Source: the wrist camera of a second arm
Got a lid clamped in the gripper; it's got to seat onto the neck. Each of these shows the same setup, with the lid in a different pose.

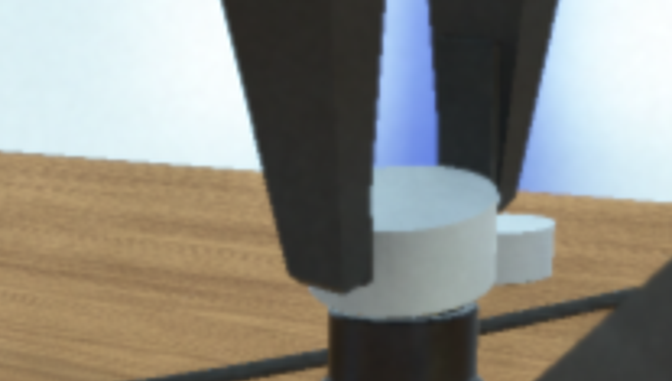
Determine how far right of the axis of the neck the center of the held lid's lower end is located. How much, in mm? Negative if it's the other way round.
-0.5
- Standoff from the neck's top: 4.6 mm

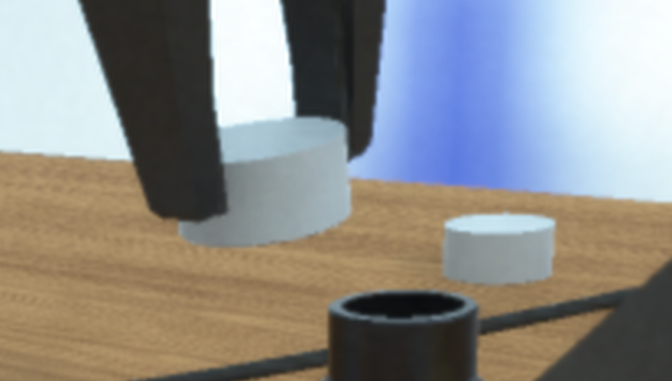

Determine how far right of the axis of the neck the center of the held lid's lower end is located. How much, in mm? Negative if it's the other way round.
-25.4
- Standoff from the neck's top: 12.1 mm

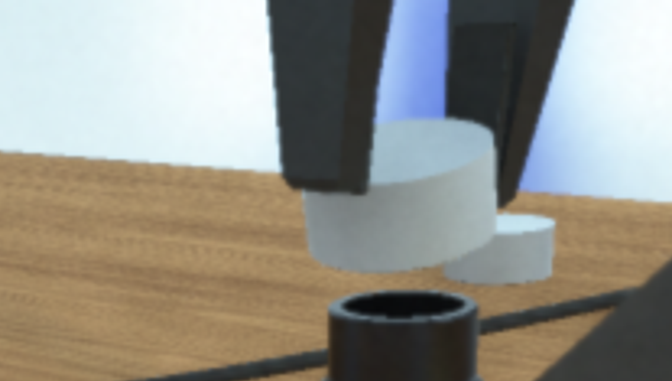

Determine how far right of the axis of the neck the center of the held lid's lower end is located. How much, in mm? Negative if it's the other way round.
-0.5
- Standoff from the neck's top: 12.4 mm

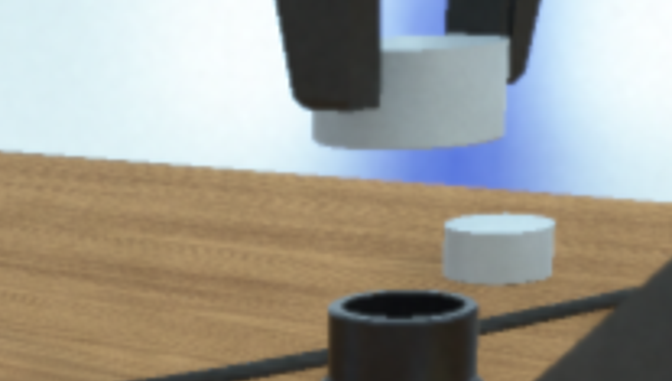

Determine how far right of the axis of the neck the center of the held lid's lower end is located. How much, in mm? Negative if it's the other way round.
0.0
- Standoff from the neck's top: 28.5 mm

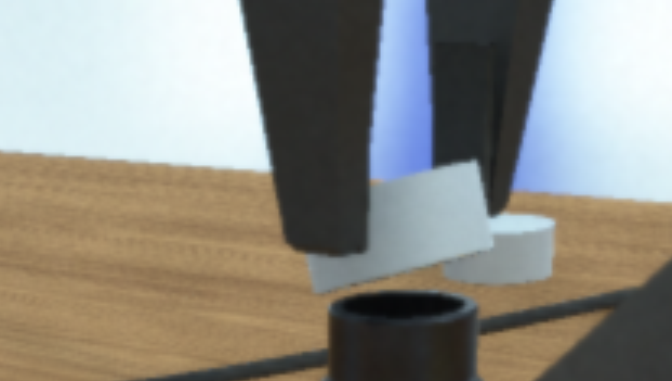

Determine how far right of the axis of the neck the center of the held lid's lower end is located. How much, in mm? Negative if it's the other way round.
-0.1
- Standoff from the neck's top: 5.1 mm

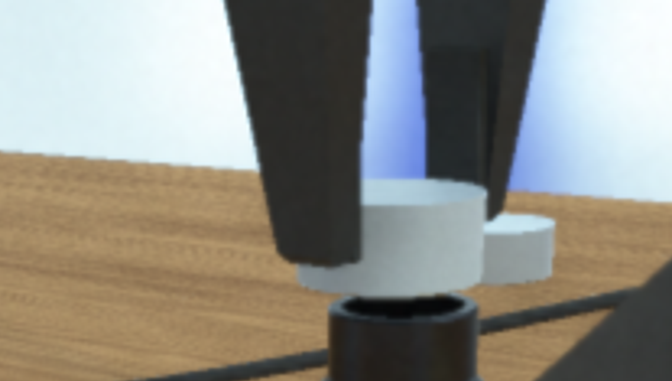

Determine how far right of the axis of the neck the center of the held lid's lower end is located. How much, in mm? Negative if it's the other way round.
-2.8
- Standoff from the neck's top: 4.5 mm

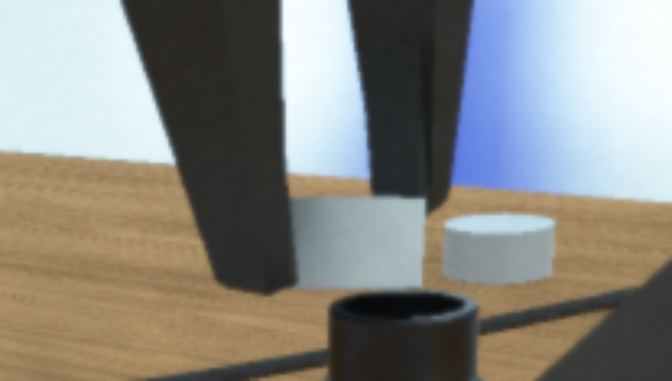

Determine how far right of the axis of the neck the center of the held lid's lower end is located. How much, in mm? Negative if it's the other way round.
-13.1
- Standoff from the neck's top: 3.1 mm

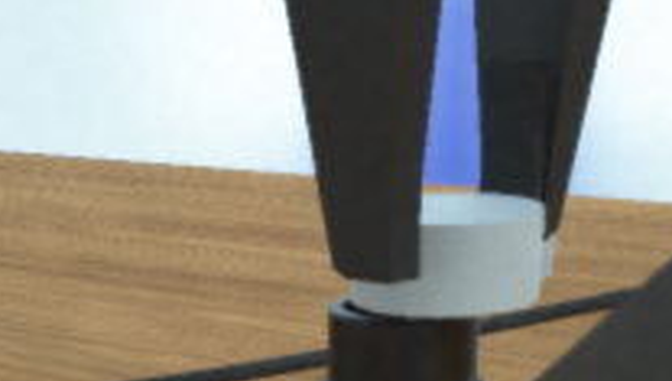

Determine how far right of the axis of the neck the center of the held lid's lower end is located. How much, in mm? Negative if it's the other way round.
7.0
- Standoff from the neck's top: 2.4 mm
